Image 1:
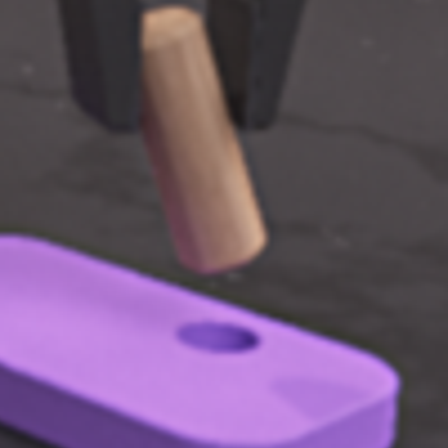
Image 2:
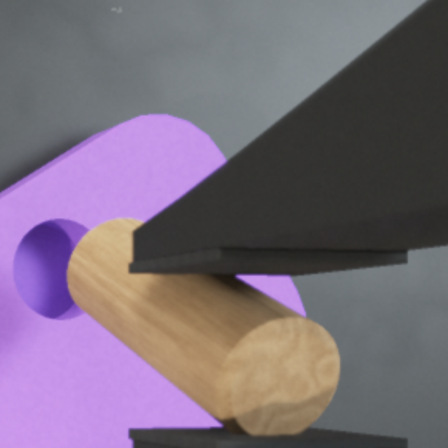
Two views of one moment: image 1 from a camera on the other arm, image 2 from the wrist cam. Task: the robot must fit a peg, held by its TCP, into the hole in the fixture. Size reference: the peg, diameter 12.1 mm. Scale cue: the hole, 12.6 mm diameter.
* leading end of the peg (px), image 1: [223, 254]
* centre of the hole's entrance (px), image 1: [218, 337]
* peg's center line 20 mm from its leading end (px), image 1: [184, 126]
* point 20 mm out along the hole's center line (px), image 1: [228, 201]
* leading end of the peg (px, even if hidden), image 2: [113, 266]
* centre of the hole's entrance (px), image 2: [60, 269]
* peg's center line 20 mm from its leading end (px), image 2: [199, 326]
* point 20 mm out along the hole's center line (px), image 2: [134, 257]
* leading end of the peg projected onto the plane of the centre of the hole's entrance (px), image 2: [68, 273]
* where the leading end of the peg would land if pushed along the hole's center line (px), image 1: [217, 340]
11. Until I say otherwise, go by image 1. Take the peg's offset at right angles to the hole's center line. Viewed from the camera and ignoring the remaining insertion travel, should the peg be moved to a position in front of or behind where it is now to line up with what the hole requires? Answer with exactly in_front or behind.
behind
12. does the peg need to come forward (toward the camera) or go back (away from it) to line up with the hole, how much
back, 1 mm
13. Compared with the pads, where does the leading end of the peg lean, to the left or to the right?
right
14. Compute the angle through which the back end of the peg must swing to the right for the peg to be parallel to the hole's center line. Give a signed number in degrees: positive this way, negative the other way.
19
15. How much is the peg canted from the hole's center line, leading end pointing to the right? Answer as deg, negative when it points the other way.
19
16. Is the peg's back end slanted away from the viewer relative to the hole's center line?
no
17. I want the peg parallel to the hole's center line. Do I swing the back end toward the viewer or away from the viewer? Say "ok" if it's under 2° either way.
away
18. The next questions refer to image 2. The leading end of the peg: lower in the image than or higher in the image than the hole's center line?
lower
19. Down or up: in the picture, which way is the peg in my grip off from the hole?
down
